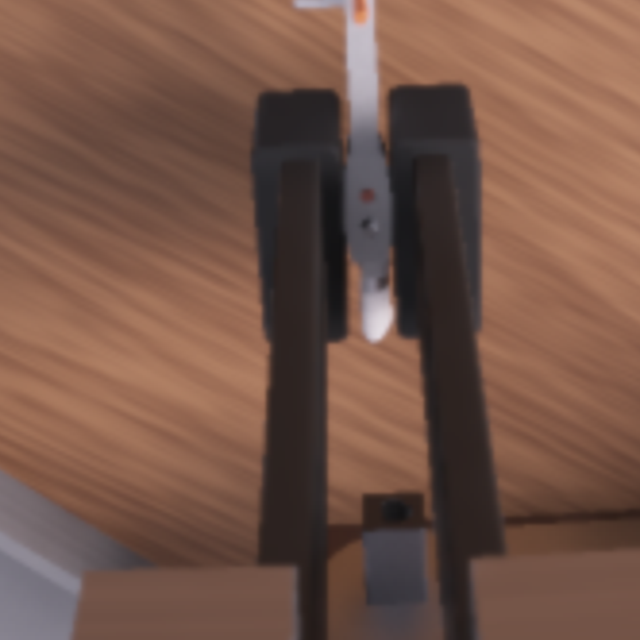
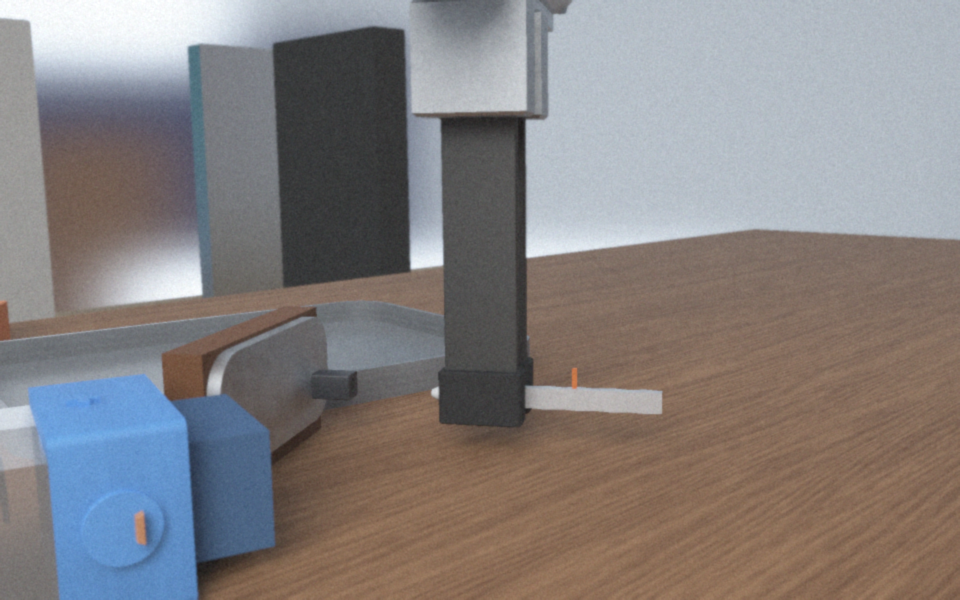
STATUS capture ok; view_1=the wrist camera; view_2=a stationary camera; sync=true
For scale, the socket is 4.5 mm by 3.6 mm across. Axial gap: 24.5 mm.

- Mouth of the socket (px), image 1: (393, 511)
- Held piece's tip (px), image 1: (373, 335)
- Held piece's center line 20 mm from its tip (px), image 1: (366, 182)
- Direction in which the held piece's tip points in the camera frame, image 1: [0.03, 0.91, 0.40]
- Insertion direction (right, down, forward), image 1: [0.03, 0.91, 0.40]
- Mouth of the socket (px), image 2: (353, 385)
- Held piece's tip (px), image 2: (432, 392)
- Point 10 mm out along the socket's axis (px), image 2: (384, 386)
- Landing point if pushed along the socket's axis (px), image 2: (355, 389)
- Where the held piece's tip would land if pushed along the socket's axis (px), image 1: (379, 503)
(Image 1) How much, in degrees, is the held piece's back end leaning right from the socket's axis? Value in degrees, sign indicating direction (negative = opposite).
0
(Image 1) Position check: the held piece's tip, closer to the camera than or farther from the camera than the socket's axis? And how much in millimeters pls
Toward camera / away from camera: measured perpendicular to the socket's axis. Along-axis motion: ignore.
2 mm farther
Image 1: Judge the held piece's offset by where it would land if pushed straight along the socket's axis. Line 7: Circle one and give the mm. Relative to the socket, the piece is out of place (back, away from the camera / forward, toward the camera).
Back, away from the camera, 2 mm
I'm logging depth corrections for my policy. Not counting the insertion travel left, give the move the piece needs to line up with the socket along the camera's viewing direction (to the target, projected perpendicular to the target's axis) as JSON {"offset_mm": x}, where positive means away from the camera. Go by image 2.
{"offset_mm": -2}
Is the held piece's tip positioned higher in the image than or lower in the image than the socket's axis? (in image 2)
Lower
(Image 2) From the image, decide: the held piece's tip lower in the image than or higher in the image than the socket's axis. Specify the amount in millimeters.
1 mm lower
